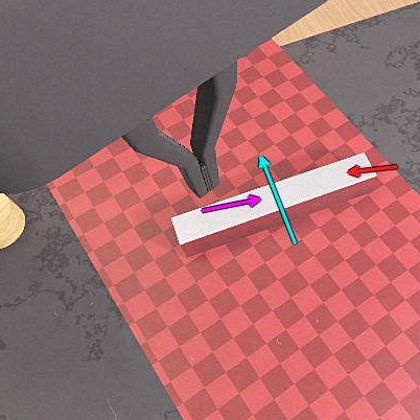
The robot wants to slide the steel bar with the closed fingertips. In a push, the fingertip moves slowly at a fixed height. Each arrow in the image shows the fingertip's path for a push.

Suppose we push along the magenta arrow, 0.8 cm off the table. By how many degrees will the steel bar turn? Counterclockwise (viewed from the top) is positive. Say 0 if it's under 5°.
0
